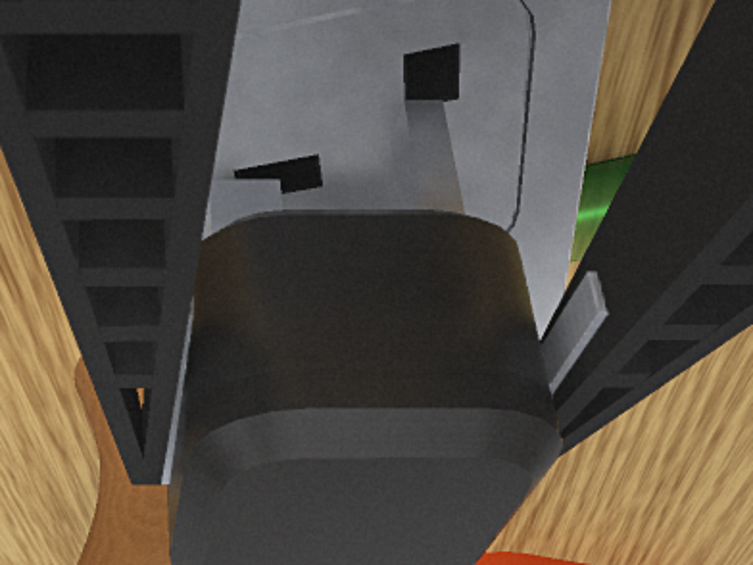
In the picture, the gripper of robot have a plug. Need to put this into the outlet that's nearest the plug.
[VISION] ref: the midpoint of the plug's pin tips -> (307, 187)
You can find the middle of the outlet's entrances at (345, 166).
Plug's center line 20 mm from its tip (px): (324, 334)
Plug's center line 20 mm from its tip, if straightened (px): (328, 333)
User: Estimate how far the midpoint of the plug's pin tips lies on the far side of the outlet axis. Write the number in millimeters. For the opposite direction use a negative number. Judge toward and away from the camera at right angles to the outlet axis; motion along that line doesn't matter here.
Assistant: 1
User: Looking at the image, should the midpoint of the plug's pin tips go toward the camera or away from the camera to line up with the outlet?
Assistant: Toward
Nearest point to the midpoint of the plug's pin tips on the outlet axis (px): (346, 174)
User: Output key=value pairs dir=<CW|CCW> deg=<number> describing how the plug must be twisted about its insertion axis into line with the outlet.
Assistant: dir=CCW deg=15
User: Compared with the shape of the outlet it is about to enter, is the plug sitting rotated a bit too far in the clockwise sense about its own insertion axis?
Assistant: Yes
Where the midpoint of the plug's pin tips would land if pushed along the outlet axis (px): (306, 179)
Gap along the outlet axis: 1 mm
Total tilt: 1 degree
